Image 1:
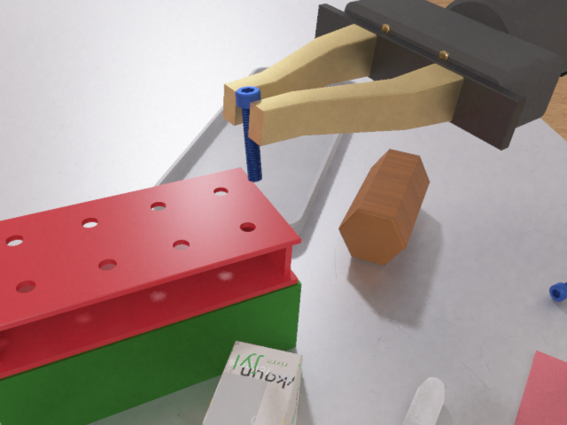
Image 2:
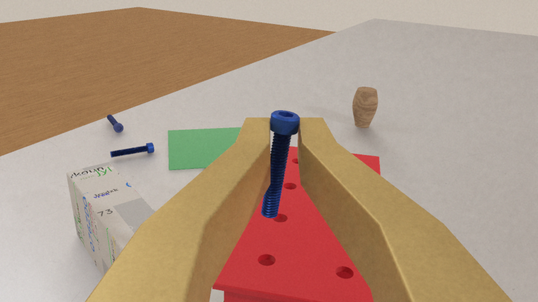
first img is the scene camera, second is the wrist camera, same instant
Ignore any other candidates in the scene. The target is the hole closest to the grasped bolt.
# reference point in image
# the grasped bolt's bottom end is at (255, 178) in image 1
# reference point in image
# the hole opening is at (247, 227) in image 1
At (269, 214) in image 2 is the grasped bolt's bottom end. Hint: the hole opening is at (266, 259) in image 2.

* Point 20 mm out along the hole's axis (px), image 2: (268, 215)
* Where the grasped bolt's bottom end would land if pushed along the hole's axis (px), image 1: (254, 224)

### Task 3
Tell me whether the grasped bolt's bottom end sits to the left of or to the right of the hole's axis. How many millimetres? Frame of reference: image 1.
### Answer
Right, 2.6 mm

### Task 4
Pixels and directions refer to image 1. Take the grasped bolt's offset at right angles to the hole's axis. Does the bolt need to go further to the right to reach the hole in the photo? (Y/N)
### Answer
N
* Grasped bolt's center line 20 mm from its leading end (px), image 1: (251, 132)
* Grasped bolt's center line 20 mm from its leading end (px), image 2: (277, 162)
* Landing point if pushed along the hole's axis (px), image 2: (266, 265)
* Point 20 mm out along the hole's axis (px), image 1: (248, 187)

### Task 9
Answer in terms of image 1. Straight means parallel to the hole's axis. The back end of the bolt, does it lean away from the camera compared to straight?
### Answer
Yes

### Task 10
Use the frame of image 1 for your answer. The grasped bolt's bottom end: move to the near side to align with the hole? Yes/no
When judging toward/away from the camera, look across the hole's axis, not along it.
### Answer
Yes

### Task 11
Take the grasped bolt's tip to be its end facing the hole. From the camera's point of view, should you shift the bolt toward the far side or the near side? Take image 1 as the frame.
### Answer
The near side
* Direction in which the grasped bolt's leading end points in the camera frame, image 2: [-0.14, 0.91, 0.38]
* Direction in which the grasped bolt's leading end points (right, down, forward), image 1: [0.04, 0.84, 0.55]

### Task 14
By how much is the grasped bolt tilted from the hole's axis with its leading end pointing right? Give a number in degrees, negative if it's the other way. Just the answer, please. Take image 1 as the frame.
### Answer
5

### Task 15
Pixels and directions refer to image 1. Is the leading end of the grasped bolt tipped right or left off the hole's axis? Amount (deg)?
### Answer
Right, 5°
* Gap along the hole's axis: 22.7 mm
